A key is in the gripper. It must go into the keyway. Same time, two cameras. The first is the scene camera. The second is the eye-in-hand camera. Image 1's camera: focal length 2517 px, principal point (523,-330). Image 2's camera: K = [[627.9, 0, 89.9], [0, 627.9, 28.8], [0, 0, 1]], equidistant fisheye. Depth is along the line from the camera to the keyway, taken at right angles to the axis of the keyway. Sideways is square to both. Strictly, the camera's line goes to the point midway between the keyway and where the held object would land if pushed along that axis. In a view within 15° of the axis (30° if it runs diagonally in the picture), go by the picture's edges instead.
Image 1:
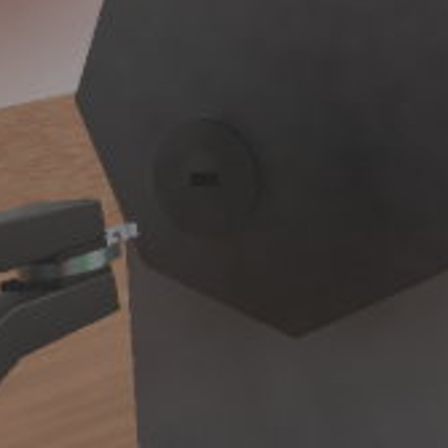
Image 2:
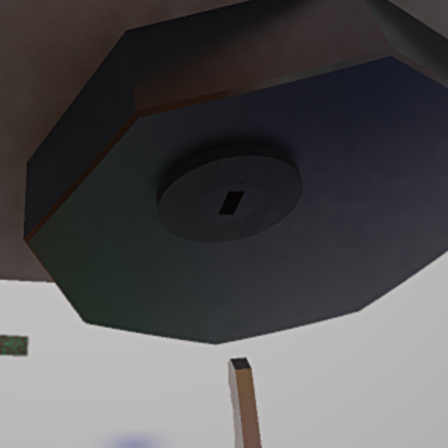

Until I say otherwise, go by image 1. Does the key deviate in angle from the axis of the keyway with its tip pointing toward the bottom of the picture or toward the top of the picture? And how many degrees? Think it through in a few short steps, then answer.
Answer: Tip at (132,227)
30 mm back along its center line: (70,257)
If it were straight, that would be at (67,254)
The difference has a component of 4.4 px toward the bottom of the picture
At about 4.35 px/mm, that's 4.4 / 4.35 = 1.0 mm
Its tail end leans asin(1.0 / 30) = 2° that way, so its tip points toward the top of the picture
So: Up, 2°

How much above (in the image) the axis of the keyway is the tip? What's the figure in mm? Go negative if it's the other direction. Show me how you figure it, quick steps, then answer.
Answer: Tip at (132,227), keyway at (204,179)
Gap along the axis ≈ 34.5 mm
Pushed straight in, it lands at (201,199)
Its miss has a component of 17.4 px toward the bottom of the picture
Scale that way ≈ 3.95 px/mm
Offset = 17.4 / 3.95 = 4.4 mm
So: -4.4

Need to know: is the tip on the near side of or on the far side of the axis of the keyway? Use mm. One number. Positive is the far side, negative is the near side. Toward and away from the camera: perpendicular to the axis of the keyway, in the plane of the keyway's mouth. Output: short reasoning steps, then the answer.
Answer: Image 1: tip at (132,227), keyway at (204,179)
Image 2: tip at (237,360), keyway at (231,203)
Let g be the gap along the axis, d the offset away from image 1's camera, and s the offset downward in image 1
s ≈ 4.4 mm
In image 1 it looks 20.0 mm out along the axis: 0.51 g + 0.86 d - 0.01 s = 20.0
In image 2 it looks 26.9 mm out along the axis: 0.83 g - 0.55 d - 0.04 s = 26.9
Solving: g = 34.5 mm, d = 2.8 mm
So: +2.8

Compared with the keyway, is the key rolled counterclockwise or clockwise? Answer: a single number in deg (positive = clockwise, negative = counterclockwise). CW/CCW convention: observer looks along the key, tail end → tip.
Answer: -7
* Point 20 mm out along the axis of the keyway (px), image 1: (165,195)
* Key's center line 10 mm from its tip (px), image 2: (243,415)
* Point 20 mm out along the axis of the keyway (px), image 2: (249,289)
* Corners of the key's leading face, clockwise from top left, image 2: (230,358), (246,357), (243,361), (227,362)
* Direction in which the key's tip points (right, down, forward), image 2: [0.00, -0.65, 0.76]
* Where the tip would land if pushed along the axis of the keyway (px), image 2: (208,199)
